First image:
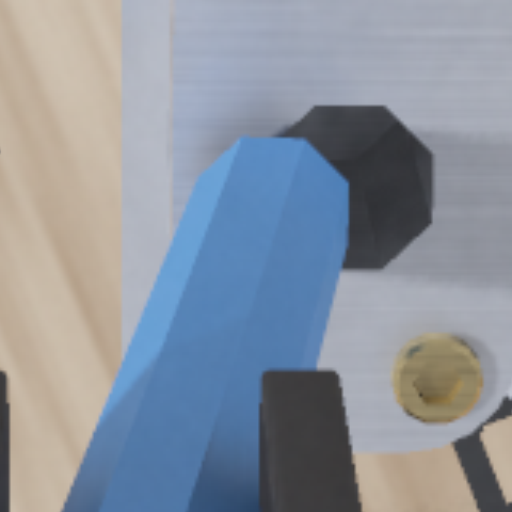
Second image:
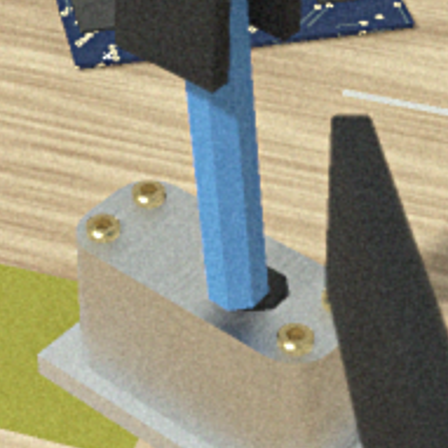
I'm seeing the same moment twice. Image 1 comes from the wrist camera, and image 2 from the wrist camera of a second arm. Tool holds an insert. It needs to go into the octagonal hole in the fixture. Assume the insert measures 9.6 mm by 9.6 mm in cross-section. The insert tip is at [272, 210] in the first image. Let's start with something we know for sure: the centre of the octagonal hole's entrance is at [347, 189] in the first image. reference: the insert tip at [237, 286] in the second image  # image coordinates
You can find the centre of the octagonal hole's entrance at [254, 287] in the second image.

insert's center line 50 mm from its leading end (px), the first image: [177, 502]
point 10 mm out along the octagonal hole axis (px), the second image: [256, 241]

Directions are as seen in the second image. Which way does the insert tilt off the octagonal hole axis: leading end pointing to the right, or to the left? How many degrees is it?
right, 4°

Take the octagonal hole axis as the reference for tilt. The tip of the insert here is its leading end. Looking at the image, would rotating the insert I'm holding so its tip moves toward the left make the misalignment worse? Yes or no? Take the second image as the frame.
No

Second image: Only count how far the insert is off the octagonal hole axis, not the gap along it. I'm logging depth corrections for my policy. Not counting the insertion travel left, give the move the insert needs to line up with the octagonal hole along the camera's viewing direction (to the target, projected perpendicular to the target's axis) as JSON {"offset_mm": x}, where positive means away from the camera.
{"offset_mm": 4}

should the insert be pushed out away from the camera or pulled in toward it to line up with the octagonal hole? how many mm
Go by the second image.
pushed out away from the camera, 4 mm
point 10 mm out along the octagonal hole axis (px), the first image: [357, 235]
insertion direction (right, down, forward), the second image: [0.01, 0.80, 0.60]
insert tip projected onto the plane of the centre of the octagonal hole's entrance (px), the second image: [236, 304]
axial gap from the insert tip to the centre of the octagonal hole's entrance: 4 mm

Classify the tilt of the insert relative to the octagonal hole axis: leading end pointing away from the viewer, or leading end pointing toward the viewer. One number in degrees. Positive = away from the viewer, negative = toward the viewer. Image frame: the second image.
+6

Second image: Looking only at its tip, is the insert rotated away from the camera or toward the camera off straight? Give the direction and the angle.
Away from the camera, 6°
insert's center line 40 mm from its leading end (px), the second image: [220, 105]
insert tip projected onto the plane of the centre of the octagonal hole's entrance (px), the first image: [270, 192]
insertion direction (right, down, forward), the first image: [0.00, -0.33, 0.95]
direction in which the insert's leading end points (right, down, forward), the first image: [0.13, -0.33, 0.94]
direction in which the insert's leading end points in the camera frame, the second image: [0.10, 0.73, 0.68]
